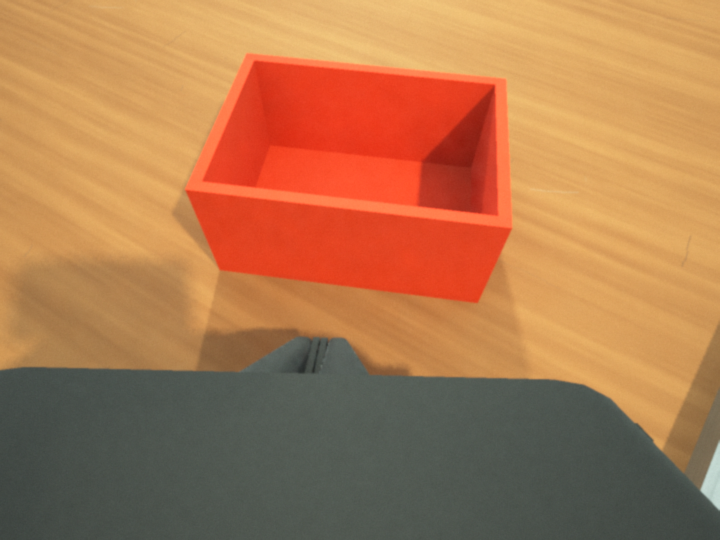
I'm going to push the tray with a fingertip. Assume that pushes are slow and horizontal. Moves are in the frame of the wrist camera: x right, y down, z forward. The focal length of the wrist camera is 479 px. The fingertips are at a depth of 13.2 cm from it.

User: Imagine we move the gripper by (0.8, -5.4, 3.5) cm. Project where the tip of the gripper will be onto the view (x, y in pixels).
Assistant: (352, 184)

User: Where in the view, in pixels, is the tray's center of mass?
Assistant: (360, 184)

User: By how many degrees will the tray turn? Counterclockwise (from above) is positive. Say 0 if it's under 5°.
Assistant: 0
